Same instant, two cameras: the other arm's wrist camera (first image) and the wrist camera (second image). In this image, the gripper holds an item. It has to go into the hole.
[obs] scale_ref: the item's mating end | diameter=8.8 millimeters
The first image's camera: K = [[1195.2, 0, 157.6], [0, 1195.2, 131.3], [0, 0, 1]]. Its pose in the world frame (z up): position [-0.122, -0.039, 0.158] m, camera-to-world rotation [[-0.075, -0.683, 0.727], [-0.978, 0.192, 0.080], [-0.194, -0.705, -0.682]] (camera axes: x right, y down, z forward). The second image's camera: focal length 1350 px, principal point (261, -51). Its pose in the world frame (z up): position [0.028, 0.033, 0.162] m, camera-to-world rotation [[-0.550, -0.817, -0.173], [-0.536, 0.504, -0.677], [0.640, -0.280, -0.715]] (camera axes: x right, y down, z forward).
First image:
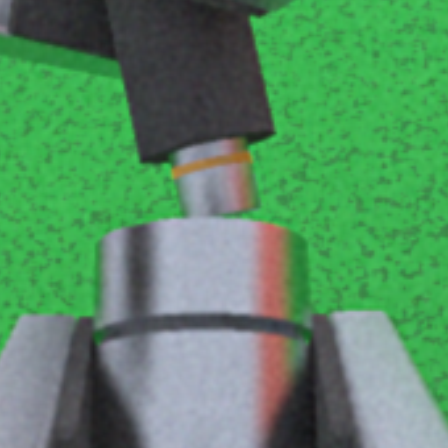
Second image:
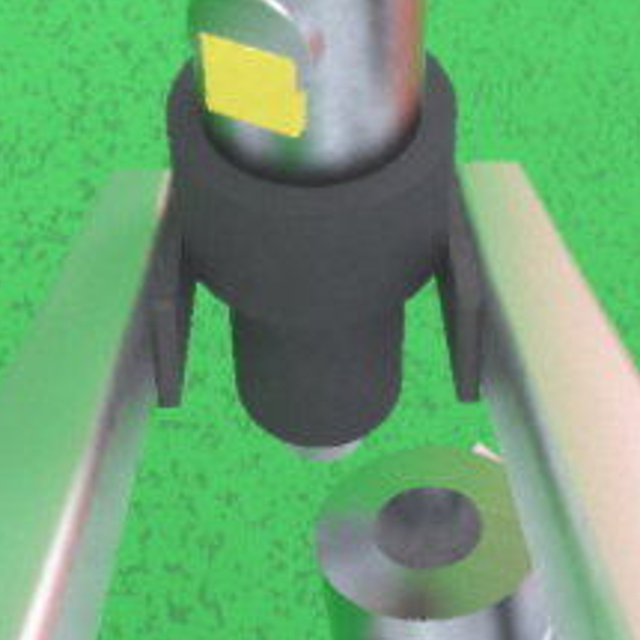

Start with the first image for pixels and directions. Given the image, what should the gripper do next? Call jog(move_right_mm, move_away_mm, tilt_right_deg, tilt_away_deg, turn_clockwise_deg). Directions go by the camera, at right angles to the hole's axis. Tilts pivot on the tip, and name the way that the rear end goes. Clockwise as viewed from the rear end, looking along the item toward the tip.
jog(-2.3, -11.2, 11, 14, 0)
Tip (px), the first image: (222, 216)
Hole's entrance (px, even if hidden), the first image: (201, 249)
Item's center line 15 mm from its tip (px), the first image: (193, 83)
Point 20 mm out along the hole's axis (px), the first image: (198, 63)
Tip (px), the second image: (320, 422)
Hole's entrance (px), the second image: (427, 526)
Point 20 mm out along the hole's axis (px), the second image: (401, 345)
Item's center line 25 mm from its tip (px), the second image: (314, 246)
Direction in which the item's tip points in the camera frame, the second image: [0.04, 0.80, 0.60]
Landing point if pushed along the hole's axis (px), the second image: (330, 479)
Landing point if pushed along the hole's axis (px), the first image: (224, 277)

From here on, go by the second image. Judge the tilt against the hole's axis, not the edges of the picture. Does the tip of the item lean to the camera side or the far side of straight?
It leans to the far side, by 17°.

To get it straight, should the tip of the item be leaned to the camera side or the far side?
Lean it 17° to the camera side.
